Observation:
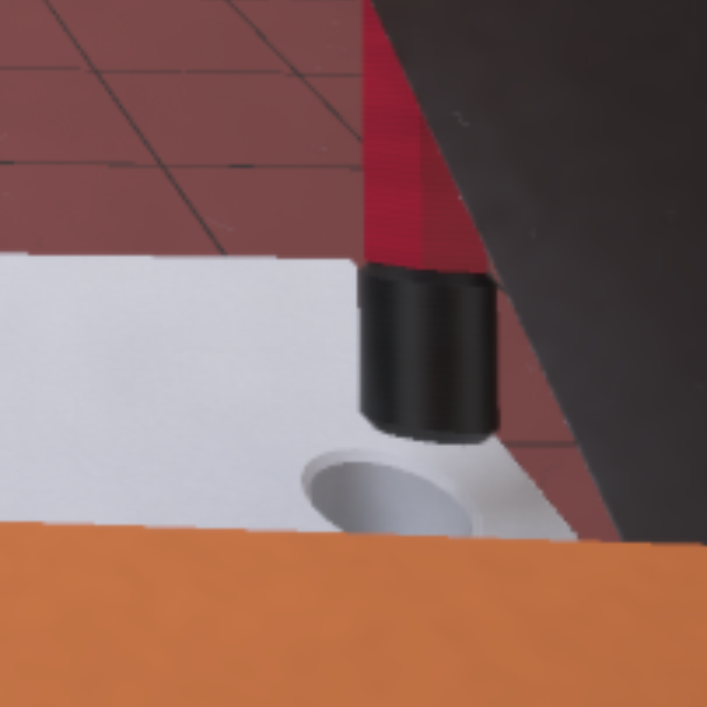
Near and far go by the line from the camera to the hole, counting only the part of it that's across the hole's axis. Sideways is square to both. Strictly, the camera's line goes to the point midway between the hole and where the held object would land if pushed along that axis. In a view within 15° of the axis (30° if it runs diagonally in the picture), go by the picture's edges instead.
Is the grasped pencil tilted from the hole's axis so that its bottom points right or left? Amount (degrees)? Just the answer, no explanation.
Right, 8.0°
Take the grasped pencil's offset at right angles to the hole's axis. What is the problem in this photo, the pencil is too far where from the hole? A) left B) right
B
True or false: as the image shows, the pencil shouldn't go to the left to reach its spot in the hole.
False
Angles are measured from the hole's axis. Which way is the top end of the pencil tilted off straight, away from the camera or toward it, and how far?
Away from the camera, 20.5 degrees
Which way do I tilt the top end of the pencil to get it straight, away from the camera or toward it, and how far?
Toward the camera, 20.5 degrees
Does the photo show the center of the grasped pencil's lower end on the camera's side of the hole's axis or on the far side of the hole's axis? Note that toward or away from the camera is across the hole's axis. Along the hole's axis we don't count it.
Camera's side
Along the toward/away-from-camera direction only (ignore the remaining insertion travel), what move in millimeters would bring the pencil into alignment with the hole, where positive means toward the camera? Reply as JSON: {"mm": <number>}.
{"mm": -3.3}
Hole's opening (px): (390, 499)
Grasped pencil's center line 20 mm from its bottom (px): (425, 156)
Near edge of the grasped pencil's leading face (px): (424, 442)
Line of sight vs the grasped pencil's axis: 80.6°
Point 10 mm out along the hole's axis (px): (406, 382)
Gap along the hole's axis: 0.82 cm
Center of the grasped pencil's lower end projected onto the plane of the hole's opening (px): (414, 532)
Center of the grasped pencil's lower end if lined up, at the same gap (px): (403, 403)
